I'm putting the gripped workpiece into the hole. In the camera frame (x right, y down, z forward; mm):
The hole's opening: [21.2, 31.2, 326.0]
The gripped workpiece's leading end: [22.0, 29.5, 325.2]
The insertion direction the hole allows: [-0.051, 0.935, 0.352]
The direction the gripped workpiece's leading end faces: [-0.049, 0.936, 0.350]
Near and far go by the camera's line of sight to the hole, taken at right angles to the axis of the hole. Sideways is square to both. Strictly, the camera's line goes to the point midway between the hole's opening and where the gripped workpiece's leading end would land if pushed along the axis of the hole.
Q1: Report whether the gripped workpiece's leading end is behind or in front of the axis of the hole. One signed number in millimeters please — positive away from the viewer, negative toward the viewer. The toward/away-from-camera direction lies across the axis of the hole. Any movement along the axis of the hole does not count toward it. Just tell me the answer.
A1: -0.1
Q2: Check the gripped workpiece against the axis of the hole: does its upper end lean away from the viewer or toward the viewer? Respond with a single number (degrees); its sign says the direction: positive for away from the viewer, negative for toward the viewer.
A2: 0
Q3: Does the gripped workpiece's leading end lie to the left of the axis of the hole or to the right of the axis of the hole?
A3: right
